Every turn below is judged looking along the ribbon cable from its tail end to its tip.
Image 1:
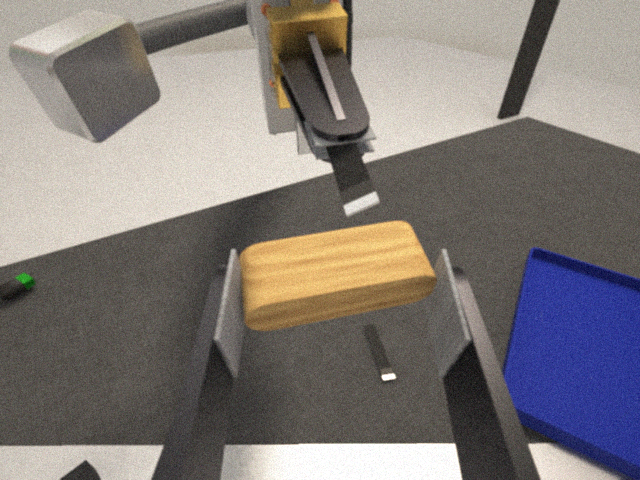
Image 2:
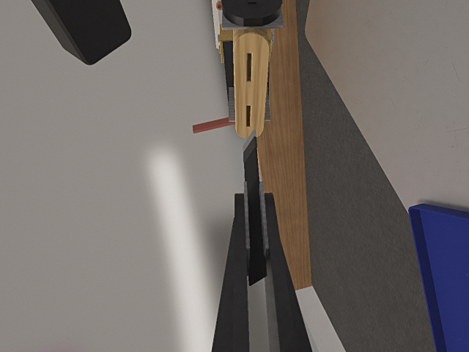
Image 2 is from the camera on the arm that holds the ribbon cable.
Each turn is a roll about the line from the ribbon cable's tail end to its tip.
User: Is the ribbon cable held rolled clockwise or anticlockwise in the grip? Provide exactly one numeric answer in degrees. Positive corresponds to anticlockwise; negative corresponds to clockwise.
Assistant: -24
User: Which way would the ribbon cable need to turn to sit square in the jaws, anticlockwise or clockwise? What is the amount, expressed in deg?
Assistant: Anticlockwise, 24°
